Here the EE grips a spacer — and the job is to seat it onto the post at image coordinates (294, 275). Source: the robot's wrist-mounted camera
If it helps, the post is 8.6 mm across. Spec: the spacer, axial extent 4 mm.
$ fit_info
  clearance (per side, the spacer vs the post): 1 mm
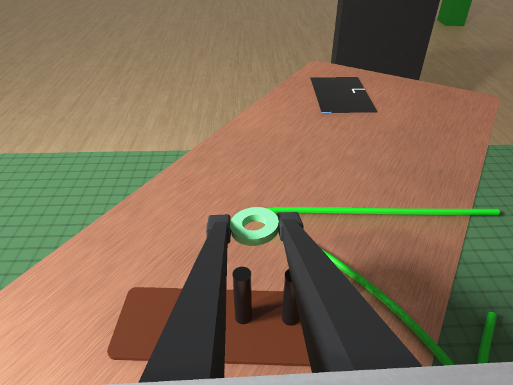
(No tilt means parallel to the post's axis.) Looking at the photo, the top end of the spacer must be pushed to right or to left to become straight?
right

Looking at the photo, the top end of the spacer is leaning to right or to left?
left

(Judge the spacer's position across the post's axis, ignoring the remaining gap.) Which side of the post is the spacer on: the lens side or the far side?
the far side

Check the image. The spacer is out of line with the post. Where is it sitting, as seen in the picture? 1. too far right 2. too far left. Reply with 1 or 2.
2

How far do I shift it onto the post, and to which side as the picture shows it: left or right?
18 mm to the right

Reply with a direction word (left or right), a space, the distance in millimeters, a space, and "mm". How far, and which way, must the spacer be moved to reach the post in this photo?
right 18 mm
